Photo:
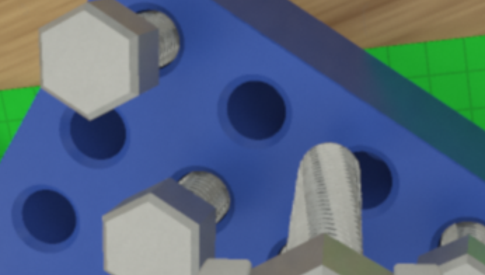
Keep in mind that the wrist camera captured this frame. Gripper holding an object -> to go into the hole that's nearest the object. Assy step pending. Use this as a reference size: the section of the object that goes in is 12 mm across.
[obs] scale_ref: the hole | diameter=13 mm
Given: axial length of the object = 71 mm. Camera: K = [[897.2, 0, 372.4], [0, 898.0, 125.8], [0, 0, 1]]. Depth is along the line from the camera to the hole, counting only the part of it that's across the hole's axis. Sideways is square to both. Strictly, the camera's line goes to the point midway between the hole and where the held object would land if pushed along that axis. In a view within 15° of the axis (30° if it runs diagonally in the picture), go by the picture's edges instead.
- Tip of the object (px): [329, 170]
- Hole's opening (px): [361, 182]
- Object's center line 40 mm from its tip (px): [324, 249]
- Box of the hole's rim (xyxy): [331, 153, 391, 212]
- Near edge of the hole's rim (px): [375, 157]
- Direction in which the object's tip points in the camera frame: [-0.03, -0.26, 0.97]
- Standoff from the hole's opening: 1.25 cm
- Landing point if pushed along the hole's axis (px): [339, 153]

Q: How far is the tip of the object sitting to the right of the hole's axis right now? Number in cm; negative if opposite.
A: -0.69

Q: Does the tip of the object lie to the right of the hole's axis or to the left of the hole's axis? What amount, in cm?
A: Left, 0.69 cm

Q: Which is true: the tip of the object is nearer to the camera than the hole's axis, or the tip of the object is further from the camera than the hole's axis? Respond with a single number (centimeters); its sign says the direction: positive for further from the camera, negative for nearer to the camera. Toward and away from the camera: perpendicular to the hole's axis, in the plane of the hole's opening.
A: -0.32

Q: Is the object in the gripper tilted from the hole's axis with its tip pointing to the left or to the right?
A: Left
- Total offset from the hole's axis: 0.76 cm
